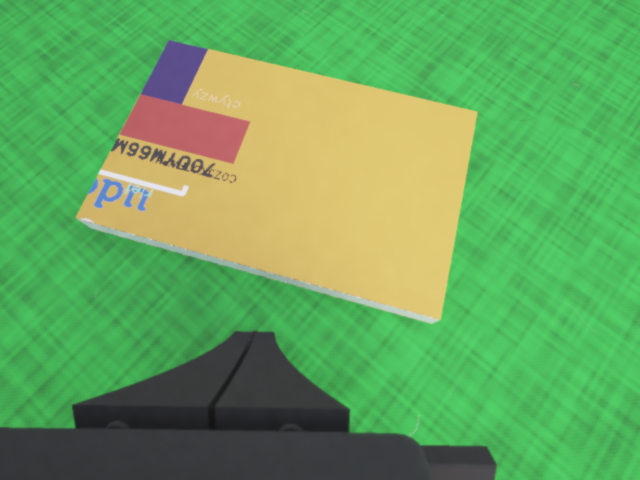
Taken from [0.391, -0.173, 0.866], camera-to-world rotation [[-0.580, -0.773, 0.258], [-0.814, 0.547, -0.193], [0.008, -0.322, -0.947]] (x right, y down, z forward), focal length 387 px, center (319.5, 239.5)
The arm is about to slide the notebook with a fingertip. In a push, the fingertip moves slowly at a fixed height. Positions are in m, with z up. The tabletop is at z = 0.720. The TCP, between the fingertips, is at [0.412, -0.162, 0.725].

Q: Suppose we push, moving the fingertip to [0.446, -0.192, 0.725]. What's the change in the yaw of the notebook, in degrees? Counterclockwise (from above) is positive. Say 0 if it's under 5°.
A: 0

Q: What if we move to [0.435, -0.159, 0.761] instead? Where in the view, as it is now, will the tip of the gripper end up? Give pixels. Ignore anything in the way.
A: [182, 266]

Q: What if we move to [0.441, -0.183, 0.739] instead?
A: [255, 231]

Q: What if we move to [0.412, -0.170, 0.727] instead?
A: [274, 324]

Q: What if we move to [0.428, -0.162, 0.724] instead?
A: [233, 303]

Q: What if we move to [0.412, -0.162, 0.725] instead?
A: [255, 338]

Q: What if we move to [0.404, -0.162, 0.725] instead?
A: [268, 359]
